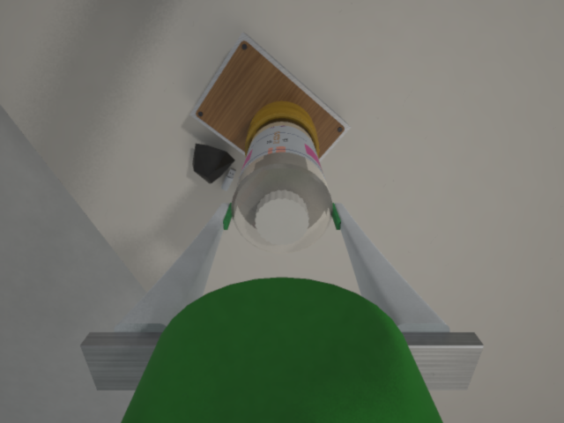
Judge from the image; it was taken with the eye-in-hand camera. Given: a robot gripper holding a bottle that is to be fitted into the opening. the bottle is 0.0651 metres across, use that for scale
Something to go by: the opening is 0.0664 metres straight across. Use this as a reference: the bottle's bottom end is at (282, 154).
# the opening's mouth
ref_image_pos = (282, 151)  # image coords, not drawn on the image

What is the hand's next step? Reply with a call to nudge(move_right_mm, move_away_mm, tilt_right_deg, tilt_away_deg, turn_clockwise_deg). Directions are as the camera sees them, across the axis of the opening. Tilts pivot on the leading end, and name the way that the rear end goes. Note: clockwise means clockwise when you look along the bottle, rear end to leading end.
nudge(0.0, -0.1, 0, 0, 0)
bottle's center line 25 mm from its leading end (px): (282, 163)
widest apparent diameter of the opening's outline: 65 px
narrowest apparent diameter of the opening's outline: 63 px
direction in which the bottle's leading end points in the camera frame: [0.00, -0.47, 0.89]
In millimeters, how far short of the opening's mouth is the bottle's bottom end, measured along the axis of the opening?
Unclear from this far: about 0 to 17 mm. A closer look would help.
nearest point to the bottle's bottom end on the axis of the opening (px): (282, 154)
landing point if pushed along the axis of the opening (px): (282, 152)
